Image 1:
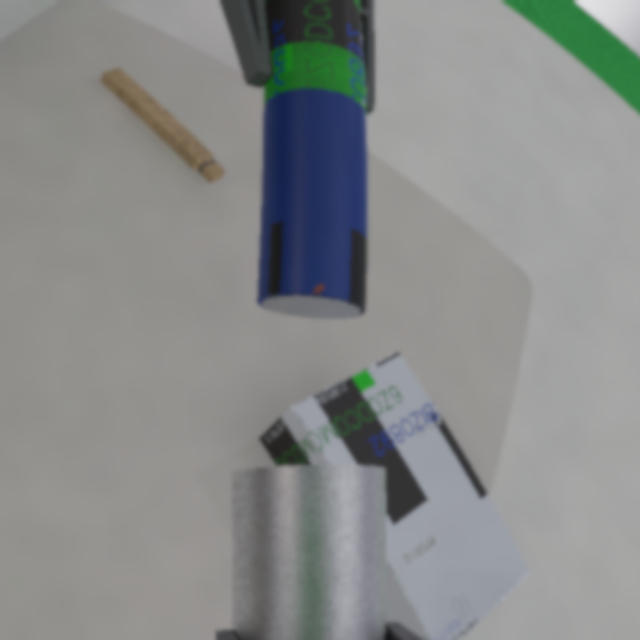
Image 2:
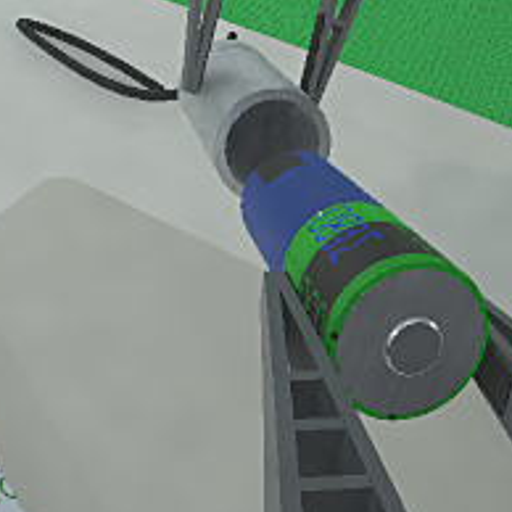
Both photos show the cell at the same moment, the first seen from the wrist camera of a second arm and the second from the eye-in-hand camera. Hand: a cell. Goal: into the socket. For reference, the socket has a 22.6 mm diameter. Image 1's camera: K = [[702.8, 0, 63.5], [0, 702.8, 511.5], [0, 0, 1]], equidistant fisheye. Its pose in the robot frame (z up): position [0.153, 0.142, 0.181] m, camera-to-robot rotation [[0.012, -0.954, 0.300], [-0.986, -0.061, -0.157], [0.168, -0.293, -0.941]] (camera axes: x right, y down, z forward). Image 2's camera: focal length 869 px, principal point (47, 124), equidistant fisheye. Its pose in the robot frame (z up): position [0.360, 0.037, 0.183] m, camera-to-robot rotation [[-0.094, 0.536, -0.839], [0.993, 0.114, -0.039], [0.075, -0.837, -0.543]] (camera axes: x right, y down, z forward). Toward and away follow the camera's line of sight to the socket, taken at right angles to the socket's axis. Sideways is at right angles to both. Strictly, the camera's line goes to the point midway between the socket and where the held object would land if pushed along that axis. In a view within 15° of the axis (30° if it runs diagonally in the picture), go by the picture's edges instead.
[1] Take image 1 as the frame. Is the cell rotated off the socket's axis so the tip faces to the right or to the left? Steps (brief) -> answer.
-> Tip at (311, 308)
50 mm back along its center line: (314, 78)
If it were straight, that would be at (284, 87)
The difference has a component of 30.8 px to the right
At about 4.76 px/mm, that's 30.8 / 4.76 = 6.5 mm
Its rear end leans asin(6.5 / 50) = 7° that way, so its tip points to the left
Answer: Left

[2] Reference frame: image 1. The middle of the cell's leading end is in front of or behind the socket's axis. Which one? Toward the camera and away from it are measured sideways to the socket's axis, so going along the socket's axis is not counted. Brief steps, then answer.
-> Image 1: tip at (311, 308), socket at (308, 470)
Image 2: tip at (293, 202), socket at (273, 147)
Let g be the gap along the axis, d the offset away from image 1's camera, and s the offset to the right in image 1
s ≈ 2.2 mm
In image 1 it looks 30.5 mm out along the axis: 1.0 g - 0.06 d = 30.5
In image 2 it looks -3.5 mm across the axis (right is positive): -0.97 d - 0.25 s = -3.5
Solving: g = 30.7 mm, d = 3.0 mm
Answer: Behind

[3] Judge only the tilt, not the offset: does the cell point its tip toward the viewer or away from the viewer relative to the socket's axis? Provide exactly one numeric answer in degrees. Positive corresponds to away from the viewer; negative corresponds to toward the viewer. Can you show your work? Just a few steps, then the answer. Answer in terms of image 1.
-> Tip at (311, 308)
50 mm back along its center line: (314, 78)
If it were straight, that would be at (284, 87)
The difference has a component of 9.3 px toward the viewer
At about 2.62 px/mm, that's 9.3 / 2.62 = 3.5 mm
Its rear end leans asin(3.5 / 50) = 4° that way, so its tip points away from the viewer
Answer: 4

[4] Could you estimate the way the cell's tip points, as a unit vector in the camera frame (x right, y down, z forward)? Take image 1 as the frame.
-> [-0.09, 0.99, 0.10]

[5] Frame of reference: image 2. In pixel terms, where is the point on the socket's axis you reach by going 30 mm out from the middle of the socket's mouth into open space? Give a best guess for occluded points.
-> (309, 194)

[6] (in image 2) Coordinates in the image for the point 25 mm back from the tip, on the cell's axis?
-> (323, 238)

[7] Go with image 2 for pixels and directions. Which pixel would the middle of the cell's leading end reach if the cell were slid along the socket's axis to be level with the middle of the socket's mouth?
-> (257, 152)

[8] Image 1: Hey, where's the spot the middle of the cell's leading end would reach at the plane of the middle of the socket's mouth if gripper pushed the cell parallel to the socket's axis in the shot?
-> (320, 471)
